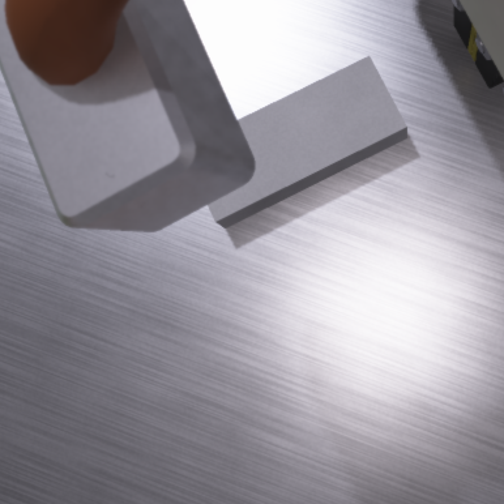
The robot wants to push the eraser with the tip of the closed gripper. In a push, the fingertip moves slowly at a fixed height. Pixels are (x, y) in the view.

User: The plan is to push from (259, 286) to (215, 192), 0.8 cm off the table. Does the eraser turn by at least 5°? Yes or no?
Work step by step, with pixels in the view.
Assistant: In the view, it goes mostly up.
The center of mass is at (296, 142).
The push's line passes left of the center of mass.
Pushing up, left of the center of mass, turns it clockwise.
Answer: Yes
